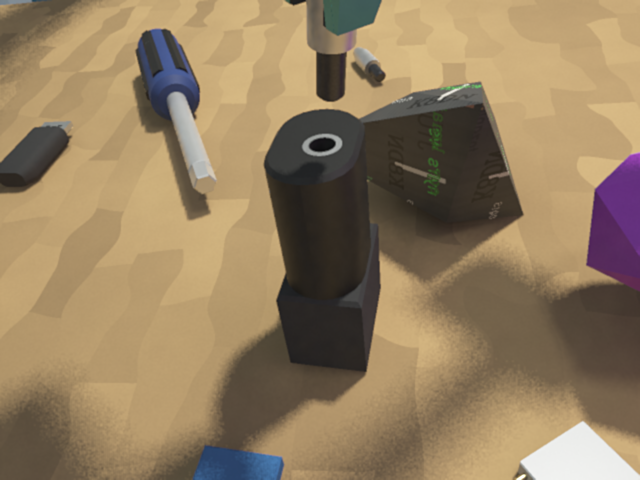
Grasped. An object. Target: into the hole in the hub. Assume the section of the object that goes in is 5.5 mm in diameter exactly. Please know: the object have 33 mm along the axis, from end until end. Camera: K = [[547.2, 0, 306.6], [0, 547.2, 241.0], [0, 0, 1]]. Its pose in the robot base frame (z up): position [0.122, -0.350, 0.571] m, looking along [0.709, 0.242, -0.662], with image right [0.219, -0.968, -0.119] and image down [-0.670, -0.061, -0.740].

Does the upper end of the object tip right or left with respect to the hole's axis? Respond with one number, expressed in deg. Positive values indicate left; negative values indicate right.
-6
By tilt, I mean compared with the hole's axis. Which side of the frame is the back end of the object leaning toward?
Right
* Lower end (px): [330, 96]
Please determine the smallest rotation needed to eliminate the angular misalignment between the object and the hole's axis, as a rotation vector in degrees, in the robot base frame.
[-7, 5, 0]
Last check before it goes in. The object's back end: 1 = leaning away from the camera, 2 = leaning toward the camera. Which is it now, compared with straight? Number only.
2
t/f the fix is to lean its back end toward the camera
false
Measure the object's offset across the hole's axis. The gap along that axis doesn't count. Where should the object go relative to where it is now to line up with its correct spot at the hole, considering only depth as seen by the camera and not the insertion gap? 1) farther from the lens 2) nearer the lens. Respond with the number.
1
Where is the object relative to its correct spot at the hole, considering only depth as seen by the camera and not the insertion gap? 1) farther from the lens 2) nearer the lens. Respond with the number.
2
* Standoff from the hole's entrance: 12.9 mm
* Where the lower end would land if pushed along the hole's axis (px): [336, 154]
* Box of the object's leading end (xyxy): [320, 90, 340, 102]
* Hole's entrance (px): [322, 144]
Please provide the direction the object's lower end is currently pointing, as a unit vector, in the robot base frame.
[0.08, 0.13, -0.99]
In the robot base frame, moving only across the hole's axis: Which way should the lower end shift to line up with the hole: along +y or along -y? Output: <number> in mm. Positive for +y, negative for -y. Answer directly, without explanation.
3.6
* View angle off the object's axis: 57°
